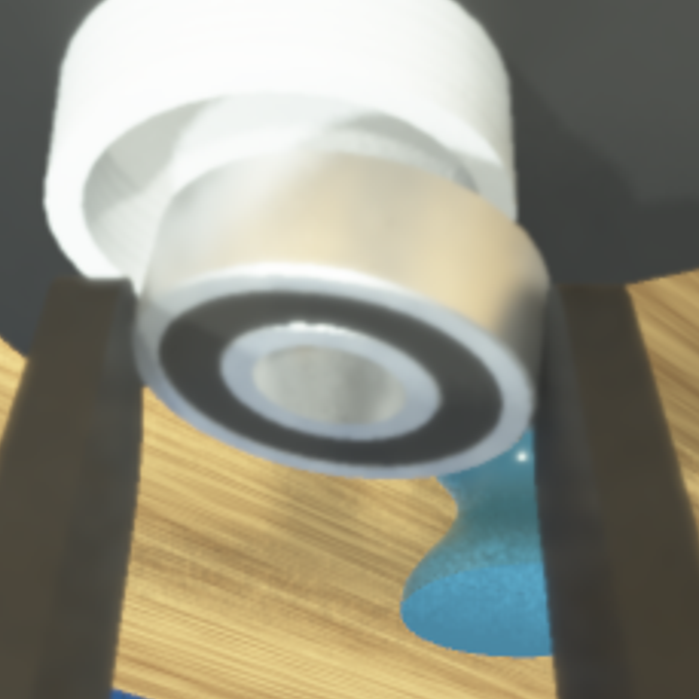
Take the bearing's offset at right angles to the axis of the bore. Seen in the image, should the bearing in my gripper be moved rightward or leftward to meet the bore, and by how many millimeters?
Leftward, 5.4 mm
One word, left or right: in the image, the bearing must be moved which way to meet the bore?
left
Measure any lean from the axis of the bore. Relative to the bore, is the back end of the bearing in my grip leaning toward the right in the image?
No
